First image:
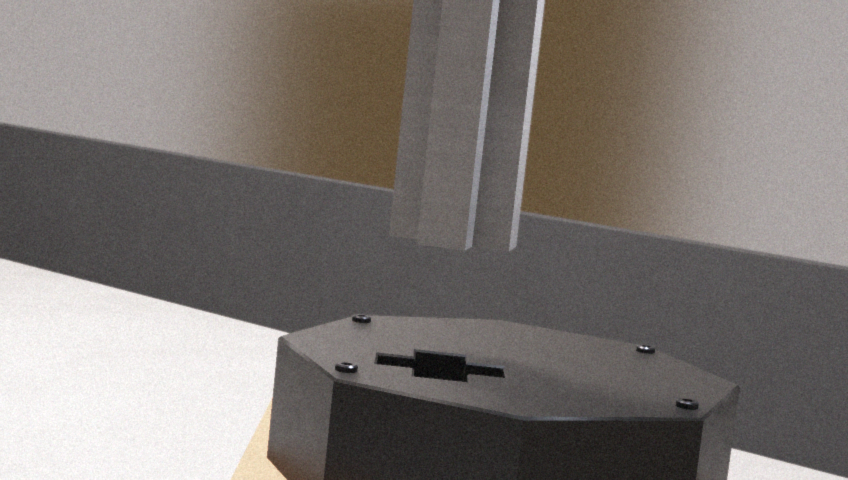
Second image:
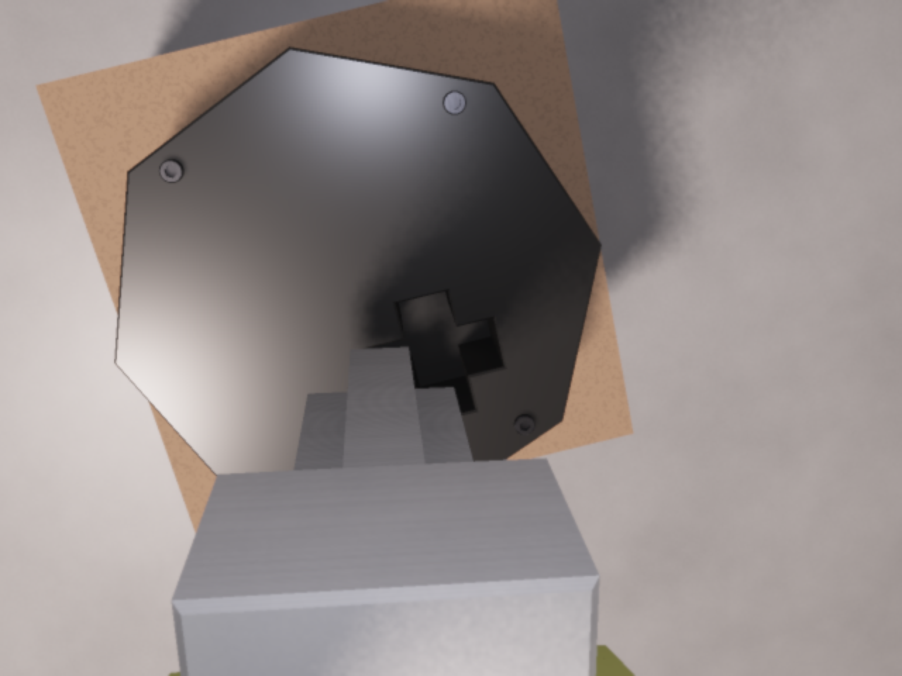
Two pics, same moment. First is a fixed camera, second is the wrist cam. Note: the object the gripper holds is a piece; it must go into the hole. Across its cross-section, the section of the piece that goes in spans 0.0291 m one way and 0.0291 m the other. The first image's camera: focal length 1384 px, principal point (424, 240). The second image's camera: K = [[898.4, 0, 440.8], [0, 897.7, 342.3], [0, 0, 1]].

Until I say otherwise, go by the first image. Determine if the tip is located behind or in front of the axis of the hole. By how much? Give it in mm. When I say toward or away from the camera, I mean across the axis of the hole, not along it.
13 mm behind
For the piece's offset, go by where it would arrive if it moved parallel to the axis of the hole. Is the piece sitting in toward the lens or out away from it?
out
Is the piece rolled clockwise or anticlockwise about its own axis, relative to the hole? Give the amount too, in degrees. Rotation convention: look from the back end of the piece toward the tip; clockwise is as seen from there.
12° clockwise
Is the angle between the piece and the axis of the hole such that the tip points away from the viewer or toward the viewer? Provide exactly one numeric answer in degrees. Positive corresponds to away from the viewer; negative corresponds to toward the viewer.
0
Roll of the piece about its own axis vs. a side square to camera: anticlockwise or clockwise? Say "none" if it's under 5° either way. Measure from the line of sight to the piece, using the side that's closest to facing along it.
Clockwise
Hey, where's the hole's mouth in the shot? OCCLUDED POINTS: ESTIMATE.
(440, 365)
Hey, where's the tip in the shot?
(453, 241)
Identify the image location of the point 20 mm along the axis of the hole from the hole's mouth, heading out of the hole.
(450, 280)
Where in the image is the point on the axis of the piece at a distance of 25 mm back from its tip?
(464, 137)
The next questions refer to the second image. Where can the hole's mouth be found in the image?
(436, 358)
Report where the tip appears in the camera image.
(382, 417)
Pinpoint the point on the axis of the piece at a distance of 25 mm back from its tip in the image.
(384, 470)
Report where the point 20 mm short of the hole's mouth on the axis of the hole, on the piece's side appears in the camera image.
(443, 388)
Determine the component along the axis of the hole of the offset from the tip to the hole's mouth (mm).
28
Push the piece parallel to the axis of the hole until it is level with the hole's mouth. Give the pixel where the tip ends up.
(380, 372)
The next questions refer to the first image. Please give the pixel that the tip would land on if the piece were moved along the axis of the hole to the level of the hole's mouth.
(440, 353)
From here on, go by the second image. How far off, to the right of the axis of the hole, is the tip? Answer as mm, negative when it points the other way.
-13
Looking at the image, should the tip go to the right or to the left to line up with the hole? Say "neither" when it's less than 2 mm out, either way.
Right
